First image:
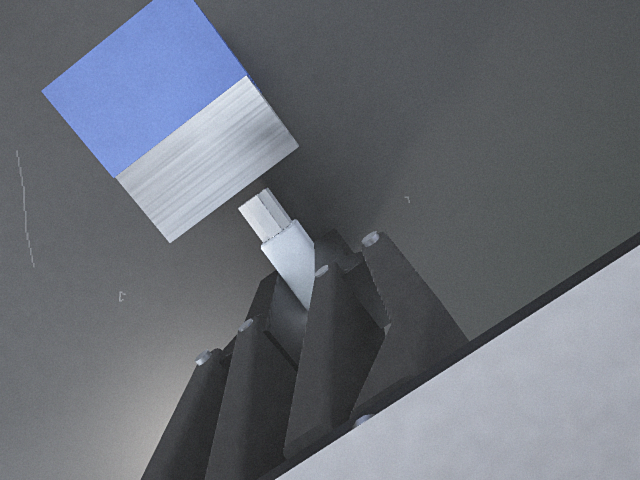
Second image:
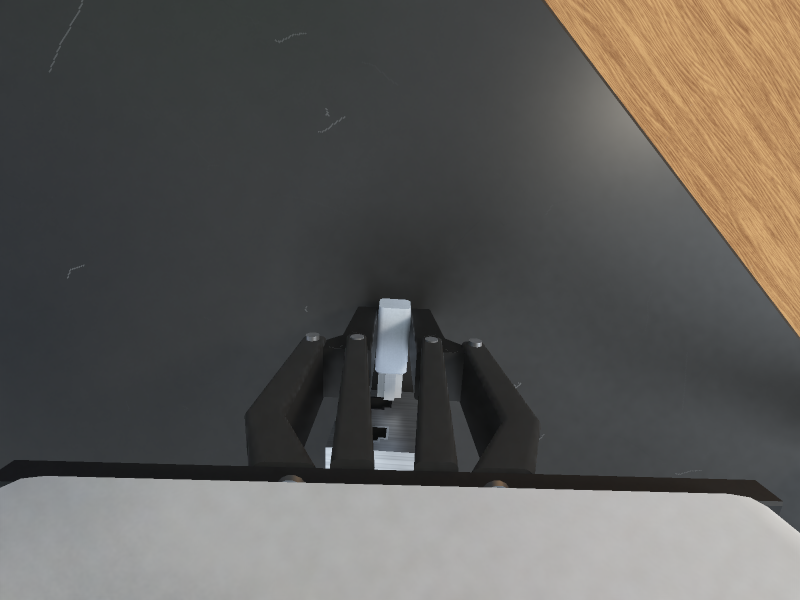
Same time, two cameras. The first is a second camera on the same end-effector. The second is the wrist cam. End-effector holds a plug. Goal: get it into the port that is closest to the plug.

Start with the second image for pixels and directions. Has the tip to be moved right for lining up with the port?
no

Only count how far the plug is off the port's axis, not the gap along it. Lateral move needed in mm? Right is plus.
-5.5 mm

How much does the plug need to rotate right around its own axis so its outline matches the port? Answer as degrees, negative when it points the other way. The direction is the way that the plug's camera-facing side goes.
-2.8

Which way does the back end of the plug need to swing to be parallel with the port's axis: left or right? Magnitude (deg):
left, 0.9°

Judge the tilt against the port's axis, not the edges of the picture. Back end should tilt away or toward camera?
away

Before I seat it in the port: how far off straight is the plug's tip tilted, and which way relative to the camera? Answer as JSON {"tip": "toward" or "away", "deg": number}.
{"tip": "away", "deg": 3.0}
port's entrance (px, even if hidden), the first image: (256, 176)
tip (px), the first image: (252, 197)
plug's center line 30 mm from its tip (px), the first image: (303, 266)
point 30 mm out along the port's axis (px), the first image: (308, 244)
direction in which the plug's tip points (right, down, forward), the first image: [-0.58, -0.80, -0.15]
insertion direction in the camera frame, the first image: [-0.59, -0.78, -0.19]
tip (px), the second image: (389, 394)
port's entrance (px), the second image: (377, 401)
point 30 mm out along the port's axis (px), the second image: (379, 346)
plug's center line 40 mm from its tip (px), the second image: (394, 318)
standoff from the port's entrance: 5.0 mm
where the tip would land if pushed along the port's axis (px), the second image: (388, 403)
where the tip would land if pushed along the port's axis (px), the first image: (243, 185)
